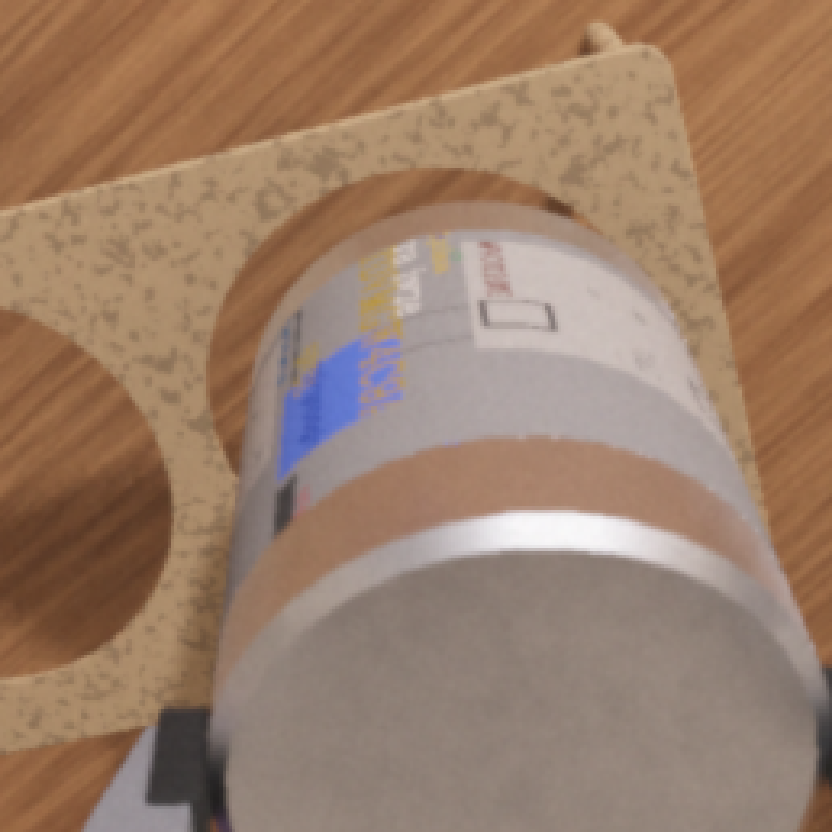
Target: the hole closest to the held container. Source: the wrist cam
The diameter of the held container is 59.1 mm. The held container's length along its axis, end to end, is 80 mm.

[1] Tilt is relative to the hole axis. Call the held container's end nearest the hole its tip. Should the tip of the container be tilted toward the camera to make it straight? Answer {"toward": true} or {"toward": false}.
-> {"toward": false}

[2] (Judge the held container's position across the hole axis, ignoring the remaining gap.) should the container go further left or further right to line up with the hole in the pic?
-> further left

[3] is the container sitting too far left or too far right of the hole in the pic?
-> too far right

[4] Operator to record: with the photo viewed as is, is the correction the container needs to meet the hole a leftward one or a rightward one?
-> Leftward

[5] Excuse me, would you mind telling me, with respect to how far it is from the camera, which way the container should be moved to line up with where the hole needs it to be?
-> Farther from the camera

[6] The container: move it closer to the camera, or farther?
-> Farther
